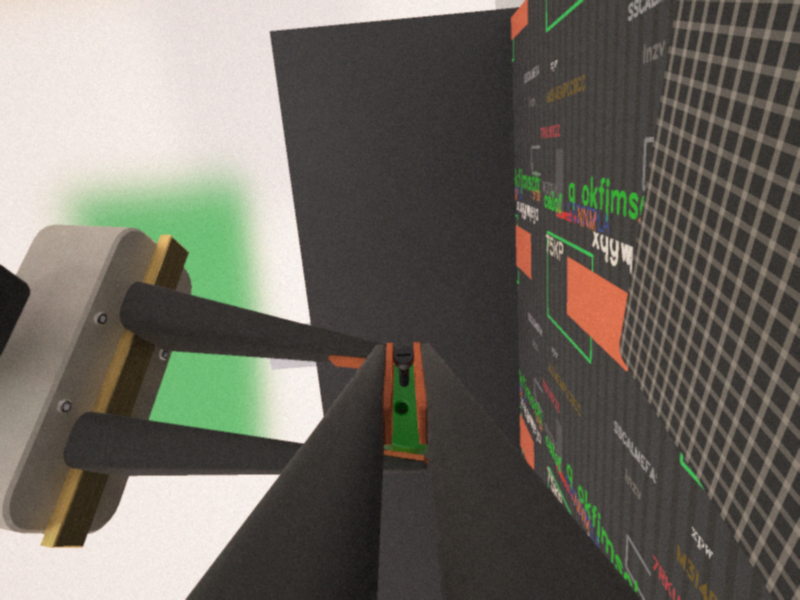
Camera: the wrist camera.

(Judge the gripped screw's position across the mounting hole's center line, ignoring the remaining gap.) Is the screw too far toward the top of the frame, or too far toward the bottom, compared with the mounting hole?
Too far toward the top
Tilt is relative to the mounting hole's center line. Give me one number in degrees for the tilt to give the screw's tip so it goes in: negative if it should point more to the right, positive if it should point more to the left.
+1.9°
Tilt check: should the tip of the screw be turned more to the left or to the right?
left
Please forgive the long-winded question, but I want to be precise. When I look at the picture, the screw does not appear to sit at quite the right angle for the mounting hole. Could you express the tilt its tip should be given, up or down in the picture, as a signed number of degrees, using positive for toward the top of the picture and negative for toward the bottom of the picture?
+7.8°
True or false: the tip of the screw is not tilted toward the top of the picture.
True
